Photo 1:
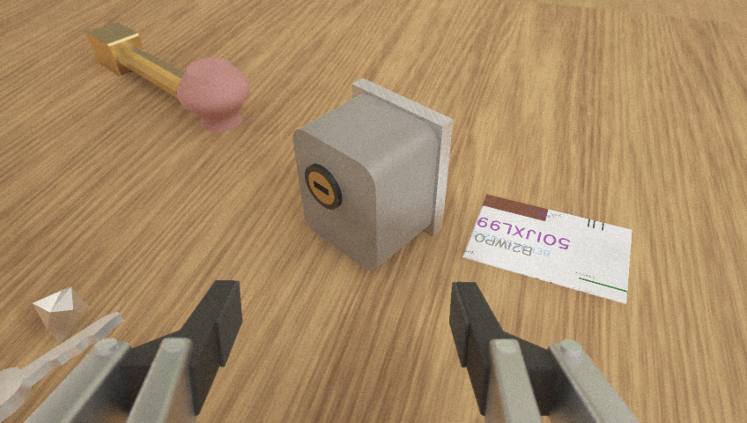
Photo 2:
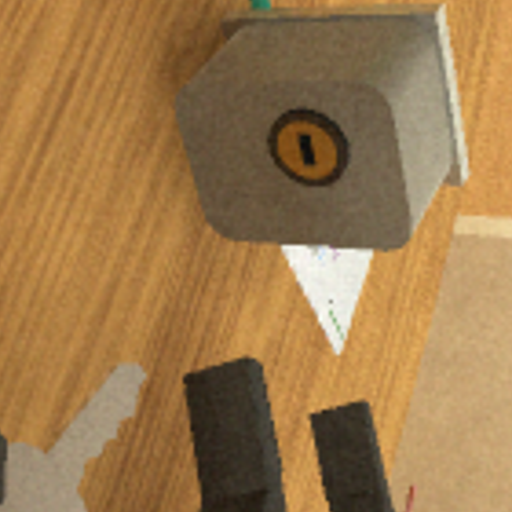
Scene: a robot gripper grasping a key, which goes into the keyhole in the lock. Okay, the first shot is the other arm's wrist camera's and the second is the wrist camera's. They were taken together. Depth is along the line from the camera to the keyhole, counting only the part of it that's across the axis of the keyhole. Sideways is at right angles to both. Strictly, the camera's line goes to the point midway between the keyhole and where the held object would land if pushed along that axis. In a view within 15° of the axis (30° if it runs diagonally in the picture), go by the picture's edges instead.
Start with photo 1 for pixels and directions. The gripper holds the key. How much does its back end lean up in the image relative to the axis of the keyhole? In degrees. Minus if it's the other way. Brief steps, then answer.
Tip at (121, 316)
30 mm back along its center line: (10, 387)
If it were straight, that would be at (10, 387)
The difference has a component of 0.1 px up in the image
At about 3.92 px/mm, that's 0.1 / 3.92 = 0.0 mm
Its back end leans asin(0.0 / 30) = 0° that way
Answer: 0

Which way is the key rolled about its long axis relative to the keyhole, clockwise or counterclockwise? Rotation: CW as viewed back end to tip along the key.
Counterclockwise

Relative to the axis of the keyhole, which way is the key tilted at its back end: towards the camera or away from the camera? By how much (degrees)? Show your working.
If it were straight, the key would be seen about 85° from end-on
It's seen about 86° from end-on
Its back end leans 86 - 85 = 1° away from the camera, so its tip points towards the camera
Answer: 1 deg away

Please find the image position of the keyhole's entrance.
(321, 188)

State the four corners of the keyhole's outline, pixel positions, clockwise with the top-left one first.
(313, 180), (328, 189), (329, 196), (314, 186)

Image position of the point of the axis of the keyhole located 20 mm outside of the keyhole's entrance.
(278, 216)

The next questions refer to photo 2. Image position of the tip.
(137, 371)

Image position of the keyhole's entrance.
(306, 150)

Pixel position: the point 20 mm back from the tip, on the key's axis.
(77, 449)

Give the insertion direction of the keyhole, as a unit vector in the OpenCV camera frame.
[0.52, -0.65, 0.55]

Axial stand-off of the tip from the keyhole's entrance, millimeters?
77.5 mm

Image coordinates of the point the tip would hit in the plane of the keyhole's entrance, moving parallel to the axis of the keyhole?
(308, 148)

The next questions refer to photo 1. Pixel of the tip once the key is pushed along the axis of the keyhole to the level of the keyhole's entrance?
(320, 186)
